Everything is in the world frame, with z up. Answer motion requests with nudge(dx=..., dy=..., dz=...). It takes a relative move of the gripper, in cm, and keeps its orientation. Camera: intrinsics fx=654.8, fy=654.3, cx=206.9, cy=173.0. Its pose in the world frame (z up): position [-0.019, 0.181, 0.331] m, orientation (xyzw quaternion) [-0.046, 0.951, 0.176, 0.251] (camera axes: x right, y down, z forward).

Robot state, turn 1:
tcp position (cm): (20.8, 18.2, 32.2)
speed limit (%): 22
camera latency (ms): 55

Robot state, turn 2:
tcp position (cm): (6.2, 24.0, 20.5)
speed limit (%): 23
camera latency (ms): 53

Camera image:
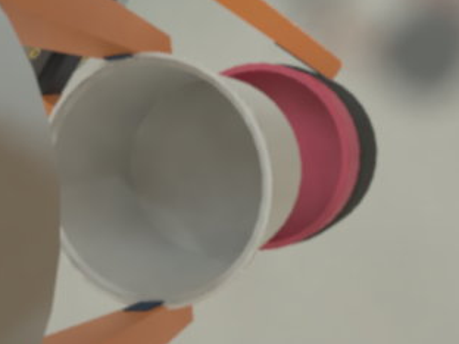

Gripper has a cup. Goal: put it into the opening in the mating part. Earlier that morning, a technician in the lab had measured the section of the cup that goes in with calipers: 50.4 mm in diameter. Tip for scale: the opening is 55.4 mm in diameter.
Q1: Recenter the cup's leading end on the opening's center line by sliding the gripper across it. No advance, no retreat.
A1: nudge(dx=-0.2, dy=-0.2, dz=-0.1)
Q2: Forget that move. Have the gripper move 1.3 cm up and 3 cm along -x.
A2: nudge(dx=-3.0, dy=0.0, dz=1.3)
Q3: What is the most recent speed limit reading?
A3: 23%
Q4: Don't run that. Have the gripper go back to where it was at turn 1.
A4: nudge(dx=14.6, dy=-5.8, dz=11.7)
